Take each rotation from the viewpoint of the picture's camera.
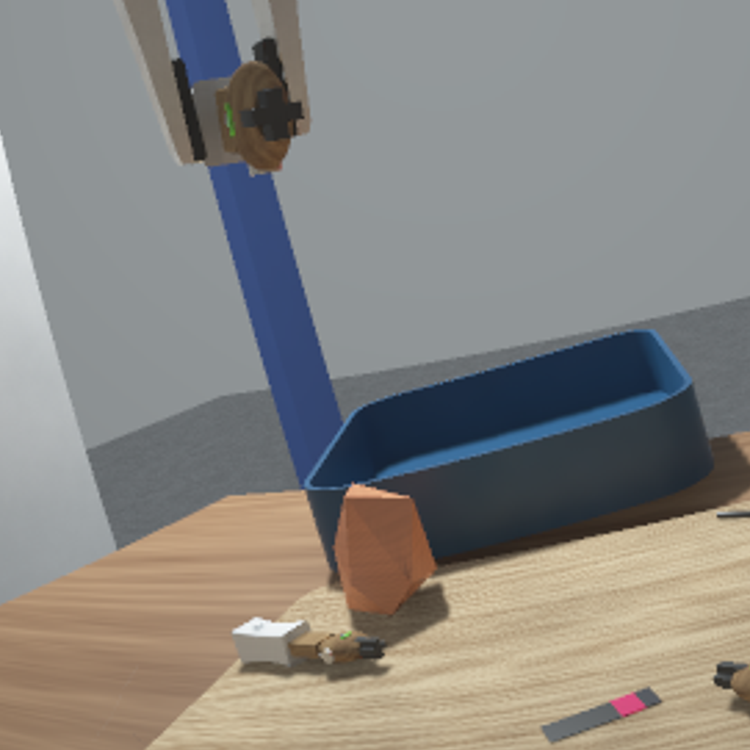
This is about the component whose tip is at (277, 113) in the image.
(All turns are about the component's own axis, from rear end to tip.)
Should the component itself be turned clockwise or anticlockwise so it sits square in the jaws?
anticlockwise
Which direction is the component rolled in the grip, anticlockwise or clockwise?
clockwise
